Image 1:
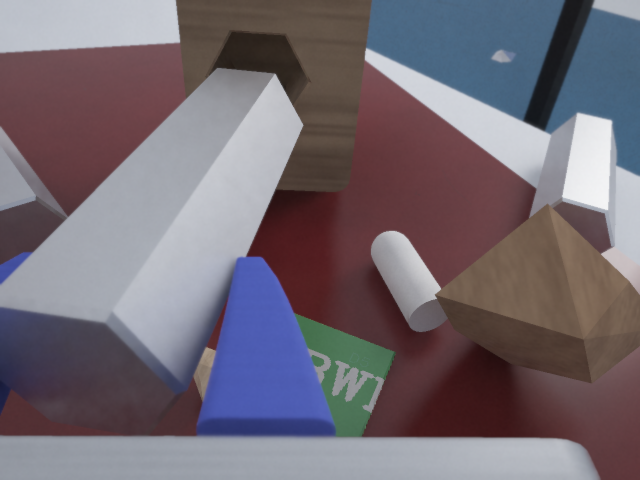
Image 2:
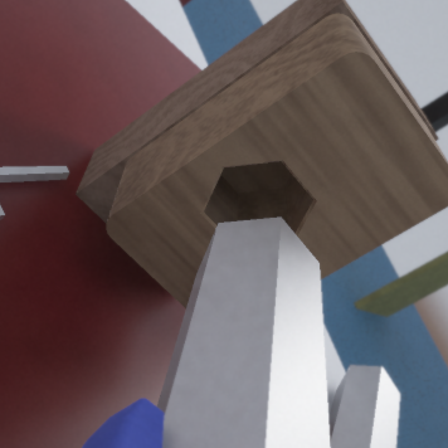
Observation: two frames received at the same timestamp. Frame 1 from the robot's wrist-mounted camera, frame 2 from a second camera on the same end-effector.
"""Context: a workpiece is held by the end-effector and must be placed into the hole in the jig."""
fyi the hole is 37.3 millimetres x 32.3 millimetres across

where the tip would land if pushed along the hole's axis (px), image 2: (255, 207)
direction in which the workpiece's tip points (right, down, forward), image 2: [0.10, -0.33, 0.94]
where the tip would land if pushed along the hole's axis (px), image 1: (256, 81)
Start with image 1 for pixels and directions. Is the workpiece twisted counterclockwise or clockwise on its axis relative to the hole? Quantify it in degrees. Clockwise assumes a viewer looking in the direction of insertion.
counterclockwise, 1 degree
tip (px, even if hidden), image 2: (257, 266)
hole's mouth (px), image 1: (258, 79)
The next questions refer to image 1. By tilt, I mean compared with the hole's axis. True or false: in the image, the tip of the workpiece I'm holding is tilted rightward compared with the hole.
True
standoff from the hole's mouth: 31.1 mm
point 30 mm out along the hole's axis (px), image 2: (260, 264)
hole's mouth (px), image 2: (258, 207)
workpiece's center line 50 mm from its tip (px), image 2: (242, 384)
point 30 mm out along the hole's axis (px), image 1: (251, 114)
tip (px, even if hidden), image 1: (249, 117)
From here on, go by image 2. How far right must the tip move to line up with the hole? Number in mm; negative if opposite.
+1.0
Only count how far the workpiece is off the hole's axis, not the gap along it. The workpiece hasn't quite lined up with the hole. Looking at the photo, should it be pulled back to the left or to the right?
It should be pulled back to the right.
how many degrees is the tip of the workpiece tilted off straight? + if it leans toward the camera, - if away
-9°
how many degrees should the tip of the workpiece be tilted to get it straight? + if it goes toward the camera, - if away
+9°
